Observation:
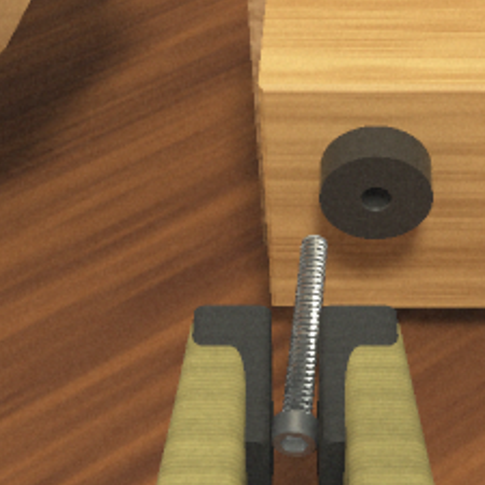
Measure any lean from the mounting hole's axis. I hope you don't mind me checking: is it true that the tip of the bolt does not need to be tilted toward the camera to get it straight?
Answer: Yes
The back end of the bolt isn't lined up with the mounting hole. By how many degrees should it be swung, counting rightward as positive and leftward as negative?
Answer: +3°
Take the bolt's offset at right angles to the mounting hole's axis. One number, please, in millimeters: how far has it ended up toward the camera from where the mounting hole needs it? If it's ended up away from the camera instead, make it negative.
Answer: +2.8 mm
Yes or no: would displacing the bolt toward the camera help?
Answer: No
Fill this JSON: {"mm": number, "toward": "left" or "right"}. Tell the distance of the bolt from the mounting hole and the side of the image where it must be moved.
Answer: {"mm": 6.7, "toward": "right"}
